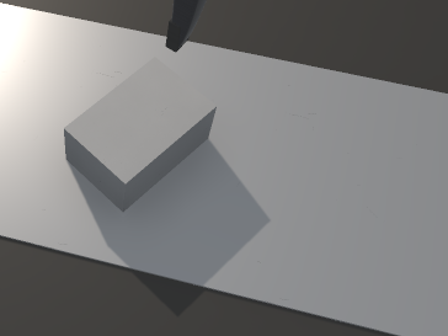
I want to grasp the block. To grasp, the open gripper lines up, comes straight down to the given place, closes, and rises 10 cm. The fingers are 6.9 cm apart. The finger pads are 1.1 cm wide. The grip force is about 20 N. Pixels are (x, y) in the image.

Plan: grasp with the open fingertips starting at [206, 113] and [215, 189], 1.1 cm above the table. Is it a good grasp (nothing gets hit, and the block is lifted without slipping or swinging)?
No.
